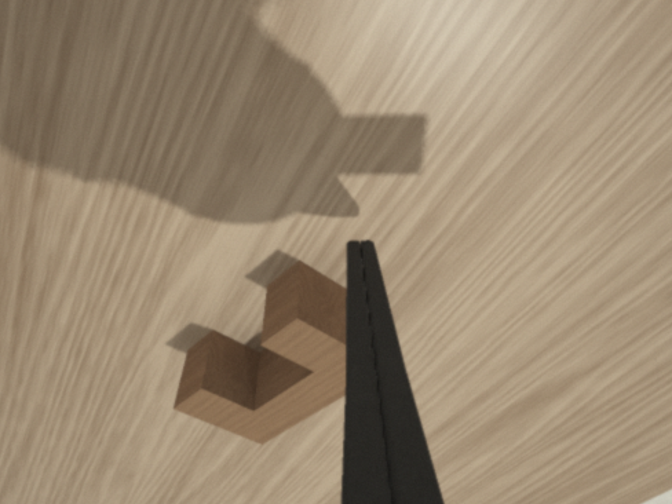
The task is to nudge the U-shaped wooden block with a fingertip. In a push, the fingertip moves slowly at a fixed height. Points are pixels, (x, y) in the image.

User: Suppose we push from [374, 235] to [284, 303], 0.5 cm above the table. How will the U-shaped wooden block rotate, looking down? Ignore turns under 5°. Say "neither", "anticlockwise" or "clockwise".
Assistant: anticlockwise
